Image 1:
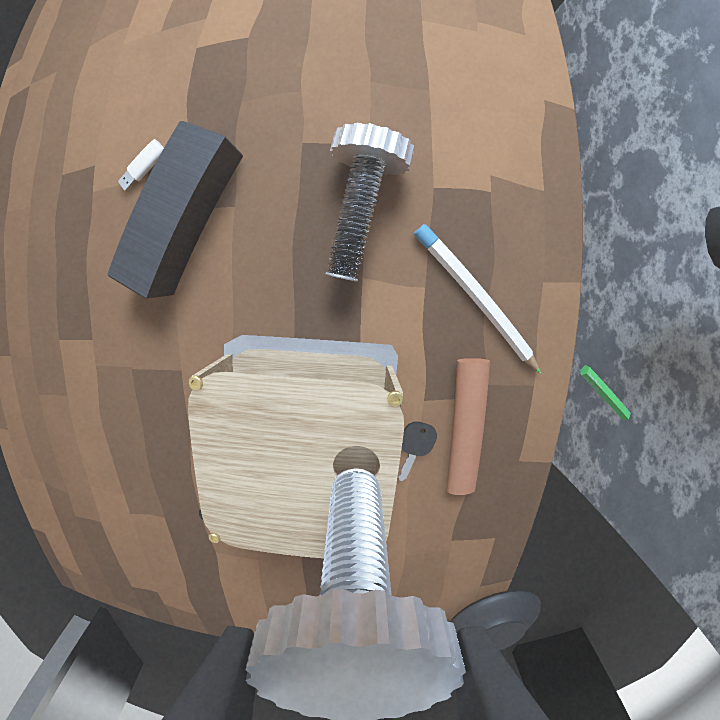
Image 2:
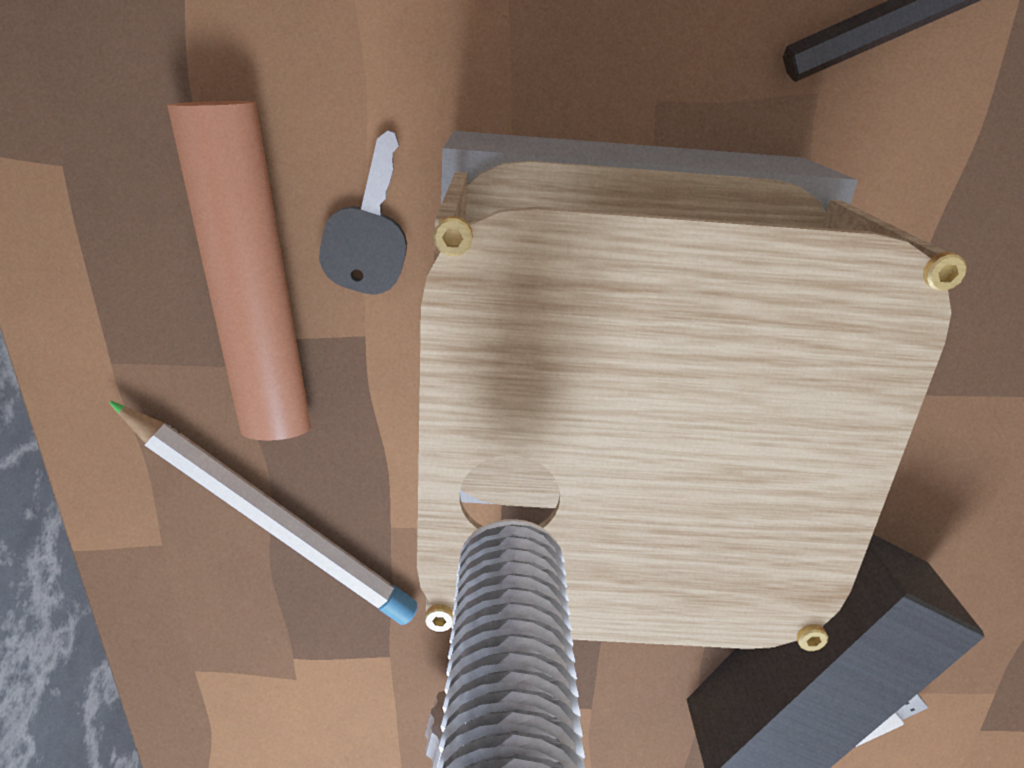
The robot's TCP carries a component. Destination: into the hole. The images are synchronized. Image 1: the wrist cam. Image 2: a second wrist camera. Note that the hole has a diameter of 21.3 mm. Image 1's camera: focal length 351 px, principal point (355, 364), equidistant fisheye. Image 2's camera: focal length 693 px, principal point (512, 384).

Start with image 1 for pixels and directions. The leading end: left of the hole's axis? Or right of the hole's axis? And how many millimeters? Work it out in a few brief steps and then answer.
Leading end at (355, 487), hole at (356, 466)
Gap along the axis ≈ 18.4 mm
Pushed straight in, it lands at (355, 465)
Its miss has a component of 0.6 px left
Scale that way ≈ 2.21 px/mm
Offset = 0.6 / 2.21 = 0.3 mm
Final answer: 0.3 mm left
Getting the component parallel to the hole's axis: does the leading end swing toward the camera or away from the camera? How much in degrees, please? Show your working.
If it were straight, the component would be seen about 34° from end-on
It's seen about 34° from end-on
Its rear end leans 34 - 34 = 0°
Final answer: 0°
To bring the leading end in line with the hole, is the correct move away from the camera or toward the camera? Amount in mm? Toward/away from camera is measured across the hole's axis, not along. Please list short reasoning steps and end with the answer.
Image 1: leading end at (355, 487), hole at (356, 466)
Image 2: leading end at (510, 558), hole at (509, 498)
Let g be the gap along the axis, d the offset away from image 1's camera, and s the offset to the right in image 1
s ≈ -0.3 mm
In image 1 it looks 8.8 mm out along the axis: 0.5 g + 0.86 d = 8.8
In image 2 it looks 11.2 mm out along the axis: 0.59 g - 0.81 d + 0.01 s = 11.2
Solving: g = 18.4 mm, d = -0.4 mm
Final answer: 0.4 mm away
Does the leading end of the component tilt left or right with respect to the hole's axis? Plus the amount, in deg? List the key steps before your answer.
Leading end at (355, 487)
50 mm back along its center line: (355, 580)
If it were straight, that would be at (355, 580)
The difference has a component of 0.3 px left
At about 3.49 px/mm, that's 0.3 / 3.49 = 0.1 mm
Its rear end leans asin(0.1 / 50) = 0° that way
Final answer: 0°
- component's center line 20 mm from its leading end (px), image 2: (511, 641)
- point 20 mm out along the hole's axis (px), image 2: (509, 562)
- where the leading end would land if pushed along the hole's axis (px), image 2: (511, 500)
